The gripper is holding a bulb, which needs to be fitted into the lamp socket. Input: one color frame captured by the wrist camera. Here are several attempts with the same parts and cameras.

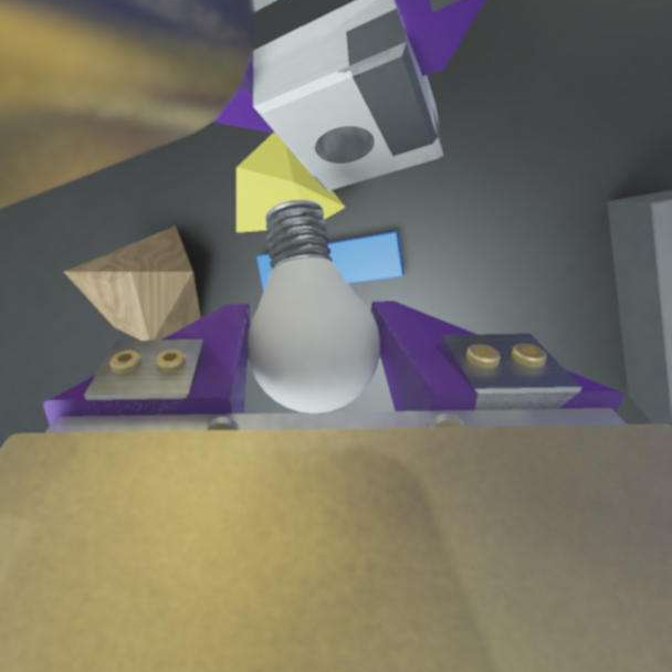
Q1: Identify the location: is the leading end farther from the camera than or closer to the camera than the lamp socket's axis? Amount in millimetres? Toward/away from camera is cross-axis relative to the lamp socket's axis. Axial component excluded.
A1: closer, 6 mm
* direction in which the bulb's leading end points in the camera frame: [-0.11, -0.94, 0.31]

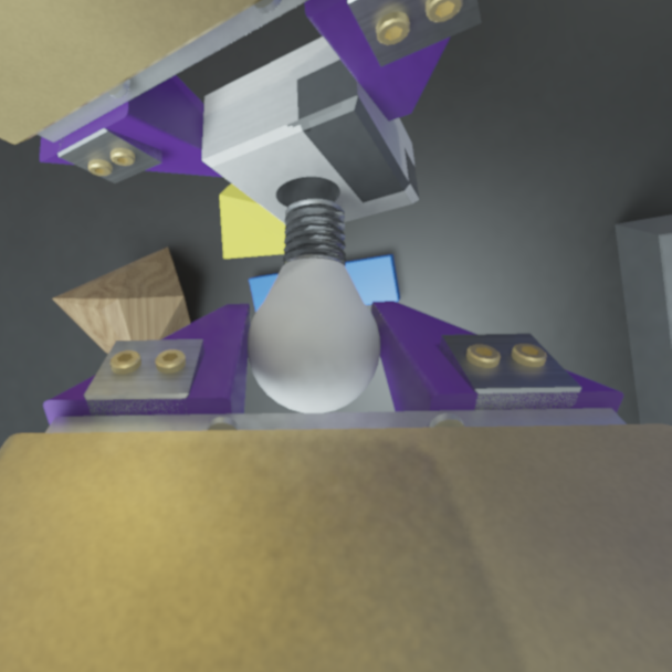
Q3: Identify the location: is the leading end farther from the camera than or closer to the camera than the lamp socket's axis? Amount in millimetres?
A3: 0 mm
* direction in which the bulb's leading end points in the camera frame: [0.04, -0.95, 0.30]

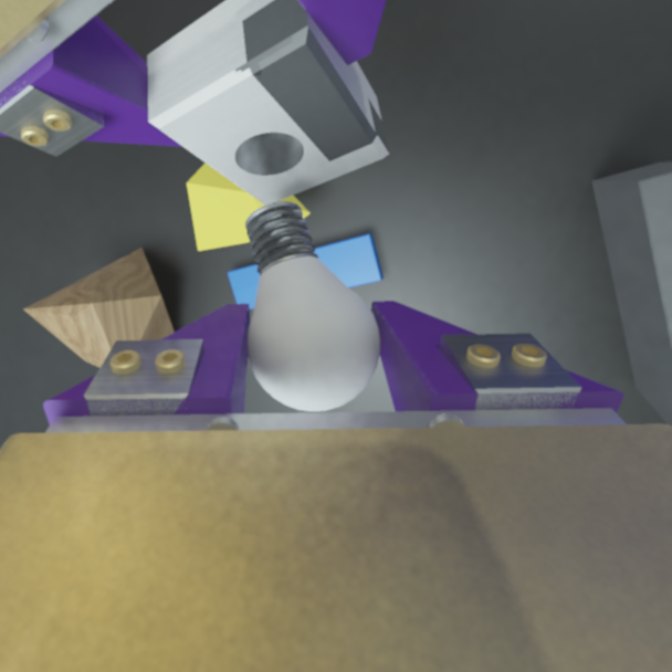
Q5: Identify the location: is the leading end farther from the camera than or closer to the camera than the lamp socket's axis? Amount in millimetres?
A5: farther, 12 mm
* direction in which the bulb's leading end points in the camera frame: [-0.27, -0.91, 0.32]
